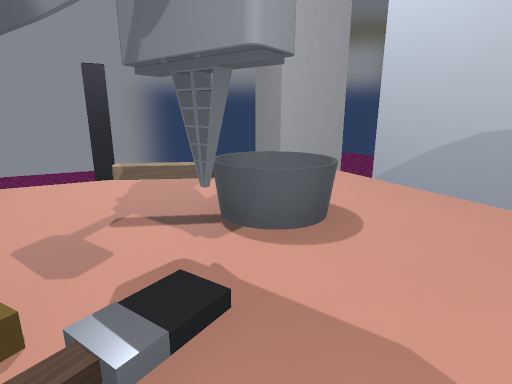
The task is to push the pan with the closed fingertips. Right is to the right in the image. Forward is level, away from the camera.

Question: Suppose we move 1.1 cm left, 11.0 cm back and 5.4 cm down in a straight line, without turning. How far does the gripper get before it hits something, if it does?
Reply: About 9.4 cm
